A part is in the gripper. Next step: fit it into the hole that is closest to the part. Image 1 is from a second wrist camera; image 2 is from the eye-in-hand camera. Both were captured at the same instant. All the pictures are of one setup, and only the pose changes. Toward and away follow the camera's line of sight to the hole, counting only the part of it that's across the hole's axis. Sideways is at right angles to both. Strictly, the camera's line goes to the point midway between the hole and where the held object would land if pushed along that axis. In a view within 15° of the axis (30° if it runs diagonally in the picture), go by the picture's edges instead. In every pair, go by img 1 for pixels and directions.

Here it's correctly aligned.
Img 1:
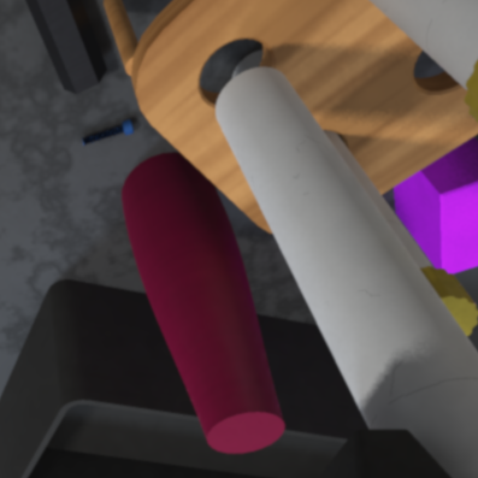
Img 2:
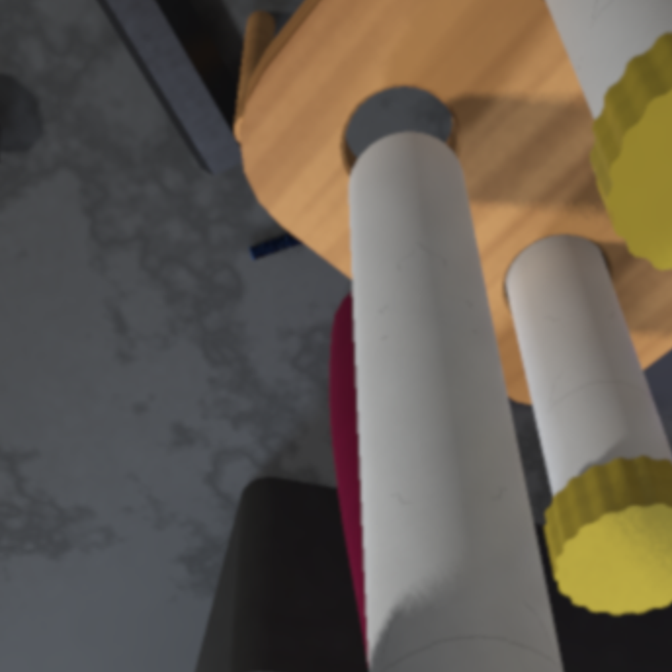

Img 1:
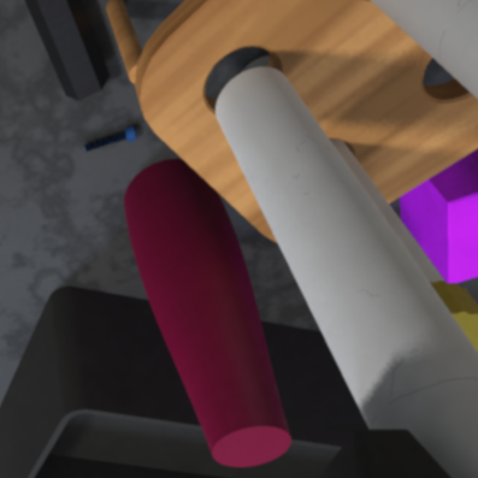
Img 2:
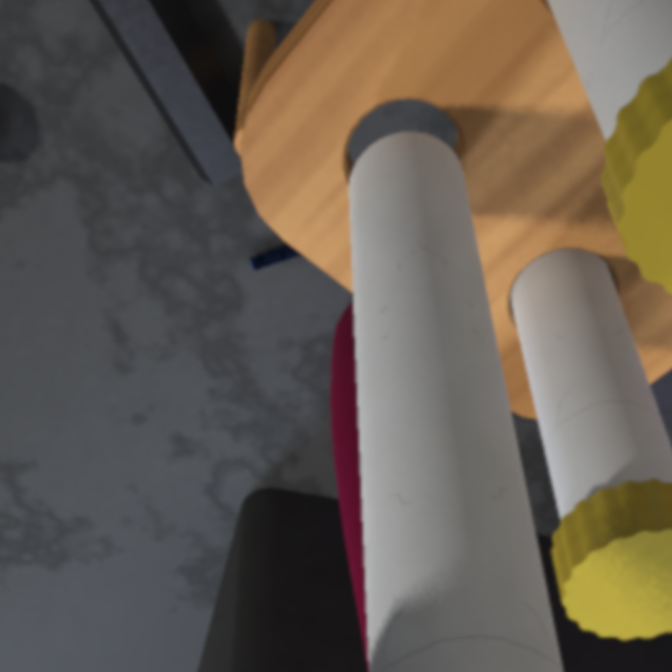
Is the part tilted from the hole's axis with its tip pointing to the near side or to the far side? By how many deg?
0°
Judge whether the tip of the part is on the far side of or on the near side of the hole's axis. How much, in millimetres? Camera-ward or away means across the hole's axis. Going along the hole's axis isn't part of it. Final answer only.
0 mm
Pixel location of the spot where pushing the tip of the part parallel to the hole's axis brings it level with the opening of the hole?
(241, 83)
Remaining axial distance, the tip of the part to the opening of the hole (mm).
8 mm

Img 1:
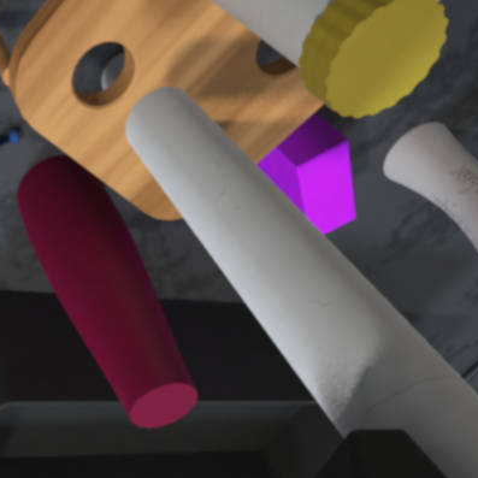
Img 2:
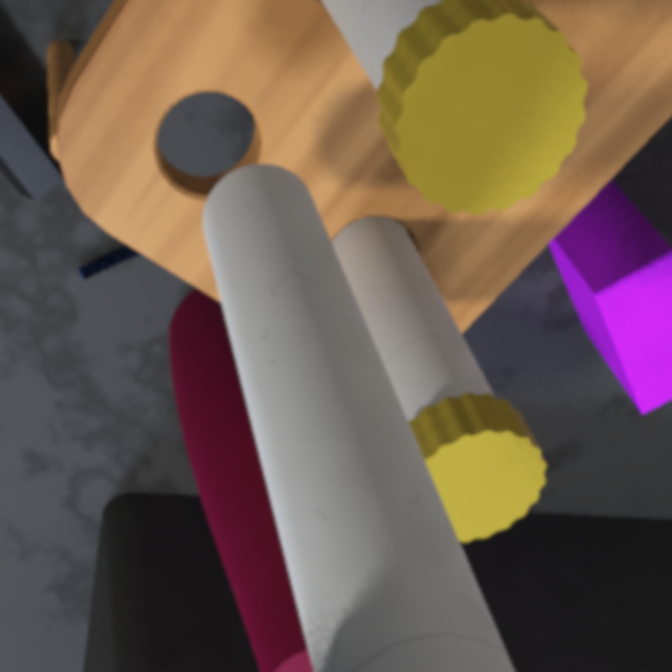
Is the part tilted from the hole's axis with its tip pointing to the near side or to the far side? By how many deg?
0°
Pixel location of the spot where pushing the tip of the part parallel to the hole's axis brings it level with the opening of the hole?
(118, 71)
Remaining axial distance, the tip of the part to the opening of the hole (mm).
25 mm

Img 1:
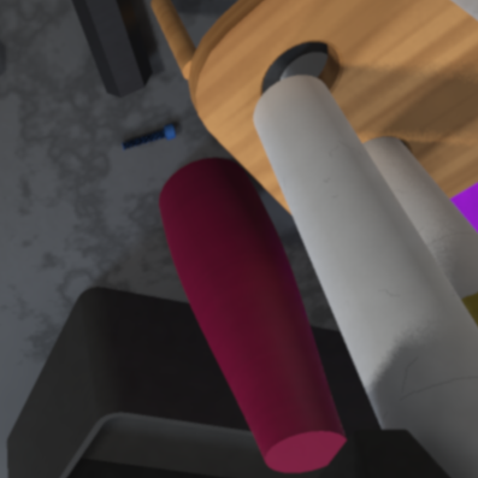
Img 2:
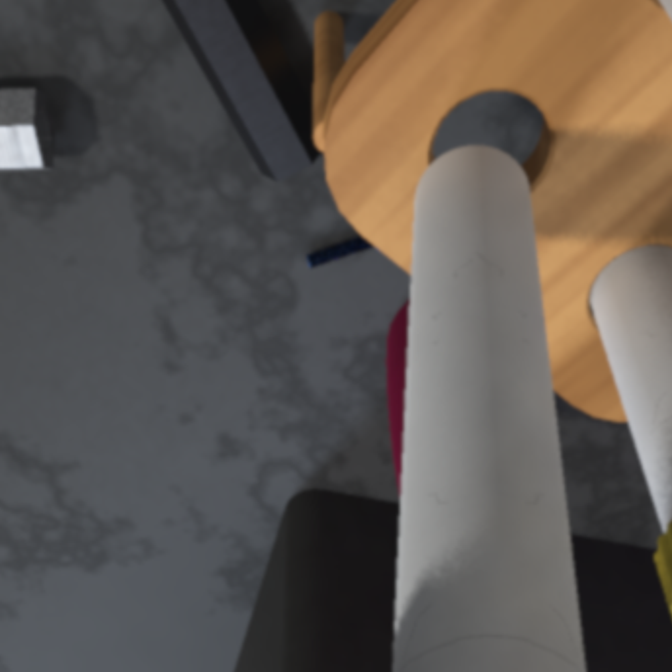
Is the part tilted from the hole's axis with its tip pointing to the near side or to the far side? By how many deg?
4° to the far side
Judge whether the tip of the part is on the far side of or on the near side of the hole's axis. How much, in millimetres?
1 mm to the far side
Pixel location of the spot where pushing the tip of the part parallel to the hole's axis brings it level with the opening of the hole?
(282, 96)
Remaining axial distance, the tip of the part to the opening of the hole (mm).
5 mm

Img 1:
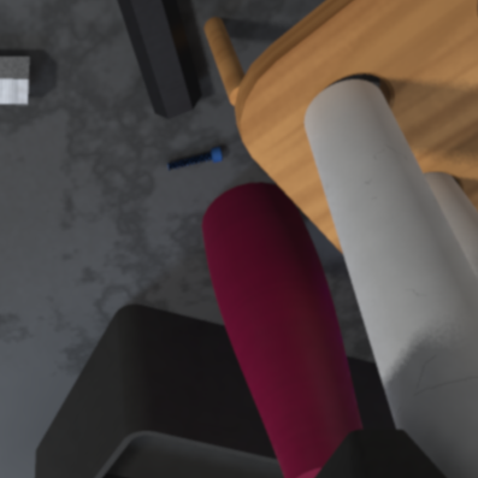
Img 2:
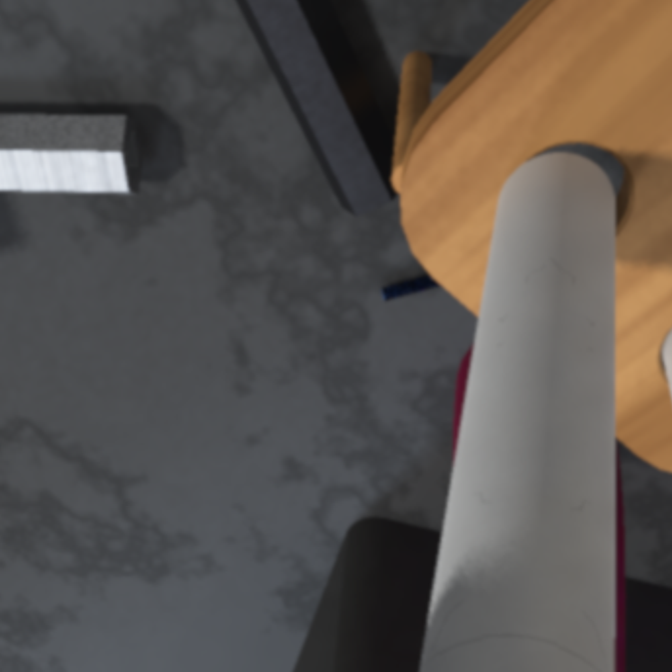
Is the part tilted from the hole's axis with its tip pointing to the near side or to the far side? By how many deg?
5° to the far side
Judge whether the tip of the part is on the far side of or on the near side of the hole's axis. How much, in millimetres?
1 mm to the near side
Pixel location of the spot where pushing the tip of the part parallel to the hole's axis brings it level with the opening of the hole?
(341, 110)
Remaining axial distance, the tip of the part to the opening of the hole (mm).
1 mm
